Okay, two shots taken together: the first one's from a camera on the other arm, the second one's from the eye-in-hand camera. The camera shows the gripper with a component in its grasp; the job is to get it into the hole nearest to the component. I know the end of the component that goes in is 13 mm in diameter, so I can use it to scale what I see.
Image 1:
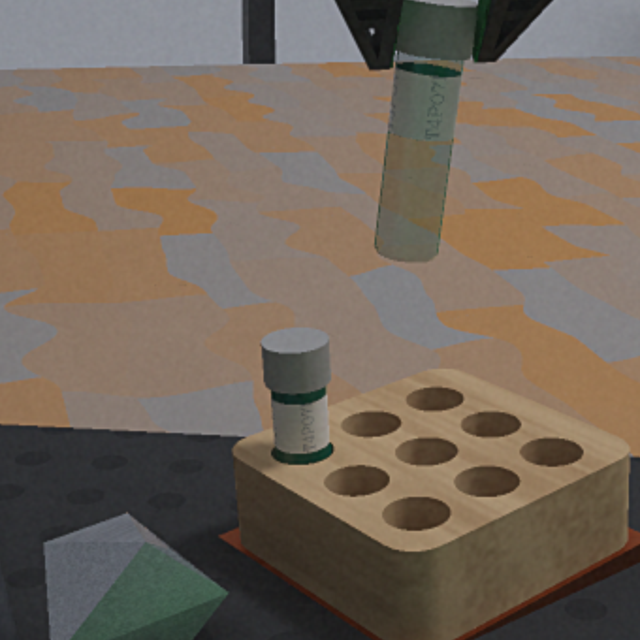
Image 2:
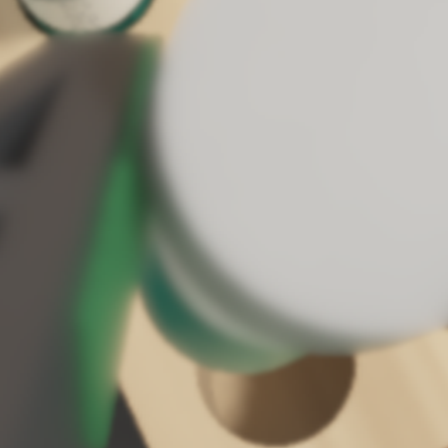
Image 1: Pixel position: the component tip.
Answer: x=405, y=253

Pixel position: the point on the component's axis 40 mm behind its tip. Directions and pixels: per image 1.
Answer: x=430, y=55

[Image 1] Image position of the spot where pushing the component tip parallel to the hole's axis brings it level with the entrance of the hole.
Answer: x=415, y=510

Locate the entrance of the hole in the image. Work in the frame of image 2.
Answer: x=276, y=361

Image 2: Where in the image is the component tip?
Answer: x=239, y=263

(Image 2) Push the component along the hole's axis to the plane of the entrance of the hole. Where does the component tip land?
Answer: x=276, y=344

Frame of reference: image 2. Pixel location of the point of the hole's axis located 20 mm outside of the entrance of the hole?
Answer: x=266, y=342

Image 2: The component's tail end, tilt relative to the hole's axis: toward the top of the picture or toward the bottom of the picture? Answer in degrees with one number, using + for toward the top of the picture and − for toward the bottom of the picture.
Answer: -1

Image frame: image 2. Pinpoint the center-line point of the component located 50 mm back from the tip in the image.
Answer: x=374, y=110

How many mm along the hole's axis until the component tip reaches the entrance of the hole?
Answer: 58.8 mm

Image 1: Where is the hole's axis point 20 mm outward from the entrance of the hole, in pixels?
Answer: x=413, y=429

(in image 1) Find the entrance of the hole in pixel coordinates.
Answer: x=416, y=513

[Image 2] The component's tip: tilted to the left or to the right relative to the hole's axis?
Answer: left

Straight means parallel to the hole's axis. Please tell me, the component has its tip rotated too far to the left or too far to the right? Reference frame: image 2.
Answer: Too far to the left.

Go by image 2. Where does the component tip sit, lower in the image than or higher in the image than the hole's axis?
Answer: higher
